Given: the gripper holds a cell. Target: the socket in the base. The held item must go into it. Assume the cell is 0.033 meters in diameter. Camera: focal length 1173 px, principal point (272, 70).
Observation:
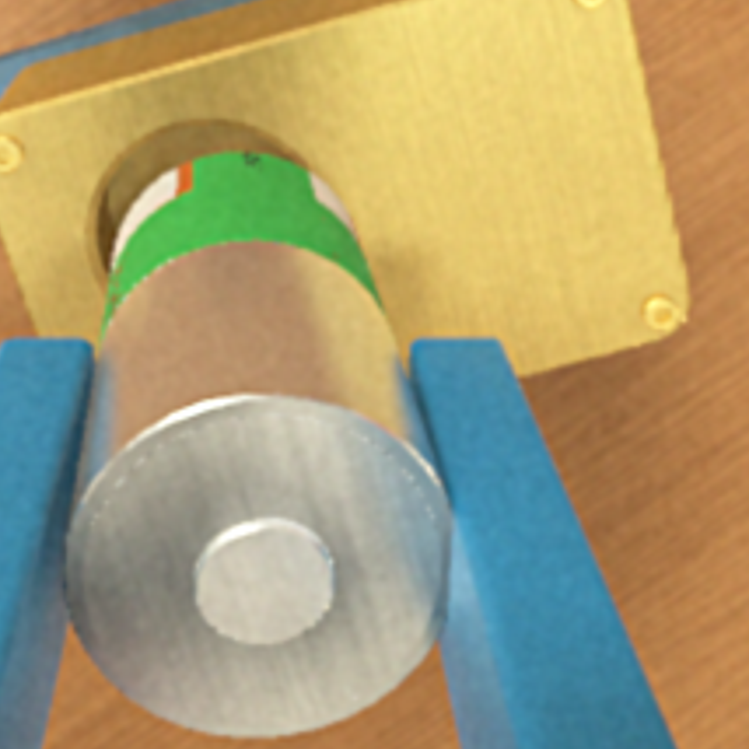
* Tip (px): (238, 268)
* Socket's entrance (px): (209, 236)
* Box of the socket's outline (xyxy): [95, 128, 322, 340]
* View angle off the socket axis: 23°
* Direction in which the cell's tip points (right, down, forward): [-0.06, -0.25, 0.97]
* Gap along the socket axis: 18.8 mm
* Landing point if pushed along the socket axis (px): (238, 216)

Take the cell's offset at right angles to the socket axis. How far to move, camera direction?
3.4 mm away from the camera.

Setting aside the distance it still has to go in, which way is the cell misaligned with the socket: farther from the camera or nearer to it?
Nearer

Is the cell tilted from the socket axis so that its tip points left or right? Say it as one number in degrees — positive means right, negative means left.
-2

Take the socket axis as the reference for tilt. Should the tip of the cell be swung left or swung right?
It should be swung right.

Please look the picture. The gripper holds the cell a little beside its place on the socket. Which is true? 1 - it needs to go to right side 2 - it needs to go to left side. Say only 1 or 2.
2

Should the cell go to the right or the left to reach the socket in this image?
The left
